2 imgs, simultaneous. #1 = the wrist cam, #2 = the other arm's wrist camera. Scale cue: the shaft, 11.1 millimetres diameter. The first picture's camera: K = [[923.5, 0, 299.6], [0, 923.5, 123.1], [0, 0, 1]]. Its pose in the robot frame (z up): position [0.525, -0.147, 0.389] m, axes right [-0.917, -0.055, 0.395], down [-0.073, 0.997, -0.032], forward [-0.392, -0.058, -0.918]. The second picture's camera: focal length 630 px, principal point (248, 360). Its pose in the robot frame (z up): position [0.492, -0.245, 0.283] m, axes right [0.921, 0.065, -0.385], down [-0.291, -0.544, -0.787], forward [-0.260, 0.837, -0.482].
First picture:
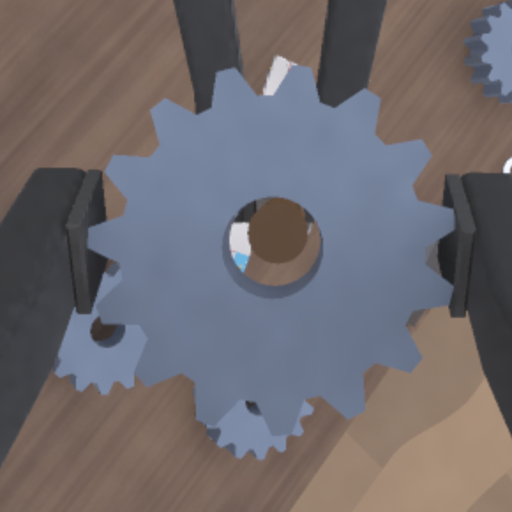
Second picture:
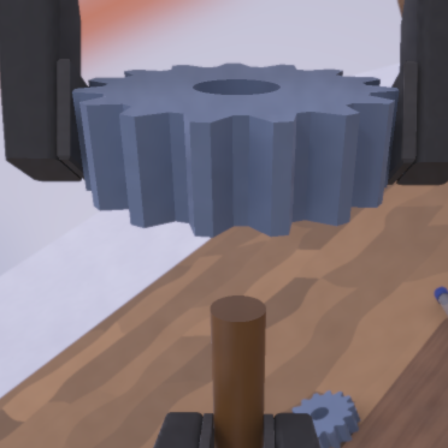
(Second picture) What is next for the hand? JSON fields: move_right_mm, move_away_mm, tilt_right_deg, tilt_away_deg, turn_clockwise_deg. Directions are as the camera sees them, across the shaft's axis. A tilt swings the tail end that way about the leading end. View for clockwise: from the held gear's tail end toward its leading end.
{"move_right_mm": 0.0, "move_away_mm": 0.5, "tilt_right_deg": 0, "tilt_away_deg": 0, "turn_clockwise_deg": 0}
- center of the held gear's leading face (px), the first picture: (274, 240)
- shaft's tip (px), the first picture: (277, 233)
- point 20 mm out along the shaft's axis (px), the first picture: (275, 240)
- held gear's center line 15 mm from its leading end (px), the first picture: (272, 247)
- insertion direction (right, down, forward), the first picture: [-0.01, 0.06, 1.00]
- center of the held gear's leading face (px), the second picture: (237, 182)
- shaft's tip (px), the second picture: (238, 308)
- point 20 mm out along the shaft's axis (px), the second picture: (237, 209)
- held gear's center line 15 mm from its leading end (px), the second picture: (236, 89)
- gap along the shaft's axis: 25 mm
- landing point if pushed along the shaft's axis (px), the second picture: (237, 309)
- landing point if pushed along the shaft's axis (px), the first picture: (277, 230)
